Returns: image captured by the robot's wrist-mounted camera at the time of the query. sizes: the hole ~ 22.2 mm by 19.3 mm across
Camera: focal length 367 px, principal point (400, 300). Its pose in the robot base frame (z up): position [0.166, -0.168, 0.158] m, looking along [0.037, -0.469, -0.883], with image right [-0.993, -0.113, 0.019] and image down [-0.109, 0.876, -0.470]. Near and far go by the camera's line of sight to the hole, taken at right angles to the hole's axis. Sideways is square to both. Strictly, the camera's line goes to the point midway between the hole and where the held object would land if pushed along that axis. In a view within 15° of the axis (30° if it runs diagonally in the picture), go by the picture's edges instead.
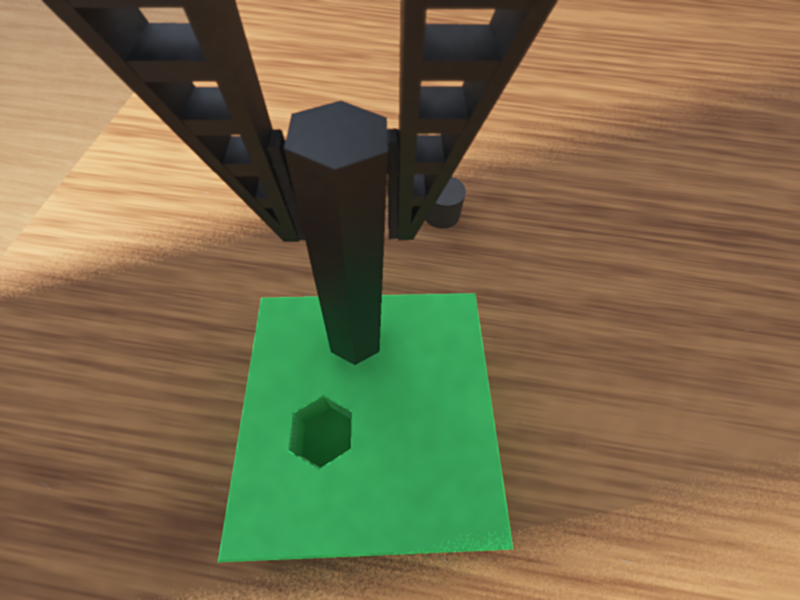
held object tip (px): (355, 339)
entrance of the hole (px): (321, 430)
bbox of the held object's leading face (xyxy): [330, 317, 379, 363]
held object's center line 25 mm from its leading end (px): (352, 301)
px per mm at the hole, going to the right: 3.3
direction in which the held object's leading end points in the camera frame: [-0.06, 0.53, 0.84]
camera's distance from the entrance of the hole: 12.7 cm
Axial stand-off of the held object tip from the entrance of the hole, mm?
Hard to tell when looking along the axis: roughly 0 to 6 mm. A look from the side would help.
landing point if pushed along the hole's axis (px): (356, 343)
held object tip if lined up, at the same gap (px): (318, 428)
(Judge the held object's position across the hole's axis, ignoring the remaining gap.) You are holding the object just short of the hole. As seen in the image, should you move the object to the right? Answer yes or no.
No
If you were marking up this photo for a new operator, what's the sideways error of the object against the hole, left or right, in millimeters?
Right, 22.7 mm
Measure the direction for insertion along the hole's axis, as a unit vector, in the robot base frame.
[0.00, 0.00, -1.00]
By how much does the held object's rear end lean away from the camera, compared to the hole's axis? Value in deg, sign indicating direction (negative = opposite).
3
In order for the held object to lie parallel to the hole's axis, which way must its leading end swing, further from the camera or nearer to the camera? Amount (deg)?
3° further
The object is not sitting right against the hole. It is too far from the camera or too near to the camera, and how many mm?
Too far from the camera, by 21.4 mm.
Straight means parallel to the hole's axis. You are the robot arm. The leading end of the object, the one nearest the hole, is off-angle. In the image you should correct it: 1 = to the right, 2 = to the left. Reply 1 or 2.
1
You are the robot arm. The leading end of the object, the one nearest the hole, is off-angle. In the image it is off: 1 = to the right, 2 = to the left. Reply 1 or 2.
2
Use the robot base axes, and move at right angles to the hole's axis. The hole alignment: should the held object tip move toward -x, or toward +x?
+x
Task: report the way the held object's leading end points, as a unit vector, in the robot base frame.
[0.04, 0.08, -1.00]
